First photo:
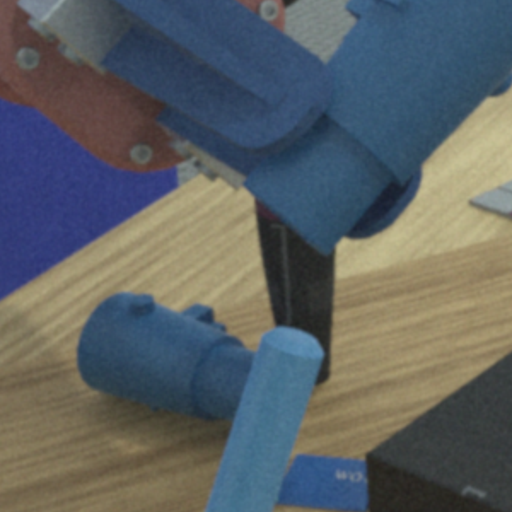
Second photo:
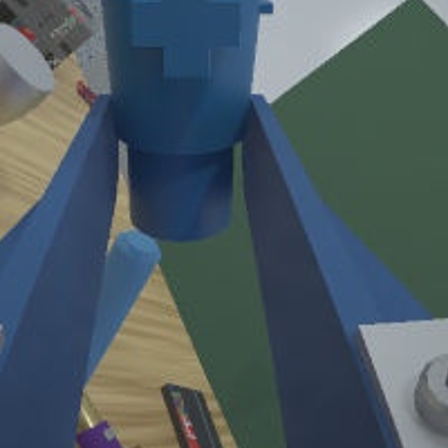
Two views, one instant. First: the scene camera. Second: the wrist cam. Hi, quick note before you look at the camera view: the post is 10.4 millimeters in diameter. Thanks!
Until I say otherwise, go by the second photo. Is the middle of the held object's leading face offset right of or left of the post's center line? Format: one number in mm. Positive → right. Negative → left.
4.3

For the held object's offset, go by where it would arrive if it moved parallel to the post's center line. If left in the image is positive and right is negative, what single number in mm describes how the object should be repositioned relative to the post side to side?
+4.3 mm

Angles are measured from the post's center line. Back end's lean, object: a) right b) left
b

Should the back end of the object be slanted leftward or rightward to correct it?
It should be slanted rightward.

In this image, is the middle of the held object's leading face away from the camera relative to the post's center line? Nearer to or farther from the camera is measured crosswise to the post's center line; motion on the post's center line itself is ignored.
no

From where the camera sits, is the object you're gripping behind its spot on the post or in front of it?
In front
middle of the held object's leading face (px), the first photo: (283, 220)
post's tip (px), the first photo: (296, 335)
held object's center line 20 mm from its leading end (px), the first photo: (362, 129)
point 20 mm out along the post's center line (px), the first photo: (334, 218)
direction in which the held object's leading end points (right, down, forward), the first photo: [-0.64, 0.76, -0.16]
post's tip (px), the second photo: (141, 241)
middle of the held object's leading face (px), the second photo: (180, 216)
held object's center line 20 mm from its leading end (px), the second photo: (180, 112)
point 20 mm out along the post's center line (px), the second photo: (183, 164)
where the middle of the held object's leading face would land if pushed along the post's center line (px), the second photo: (145, 277)
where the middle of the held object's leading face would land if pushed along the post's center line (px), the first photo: (255, 307)

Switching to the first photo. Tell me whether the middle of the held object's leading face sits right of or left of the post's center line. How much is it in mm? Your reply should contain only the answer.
7.6 mm left

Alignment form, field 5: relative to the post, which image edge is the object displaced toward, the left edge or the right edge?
Left edge
